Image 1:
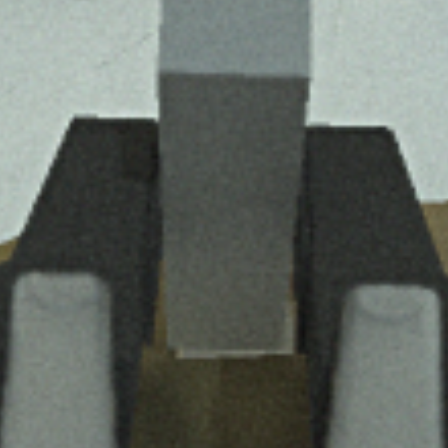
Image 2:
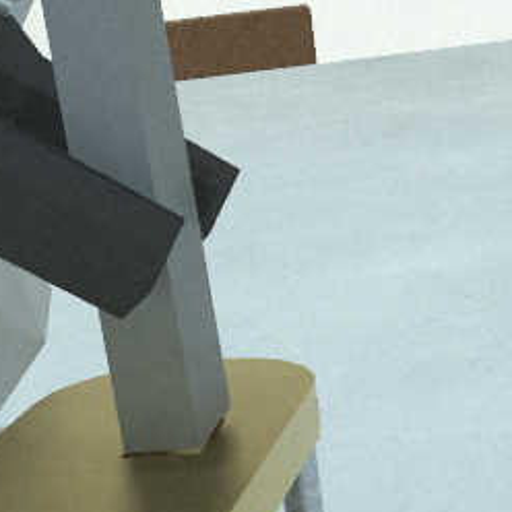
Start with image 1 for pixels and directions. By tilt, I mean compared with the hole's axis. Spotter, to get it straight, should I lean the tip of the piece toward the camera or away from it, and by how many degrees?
Toward the camera, 2°

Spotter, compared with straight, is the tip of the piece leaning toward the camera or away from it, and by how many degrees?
Away from the camera, 2°

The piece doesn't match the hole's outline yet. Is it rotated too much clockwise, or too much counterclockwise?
It's rotated too much clockwise.

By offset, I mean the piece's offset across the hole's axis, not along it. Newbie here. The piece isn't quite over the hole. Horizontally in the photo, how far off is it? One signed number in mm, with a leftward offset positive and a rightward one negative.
+1 mm

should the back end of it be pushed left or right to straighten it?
left
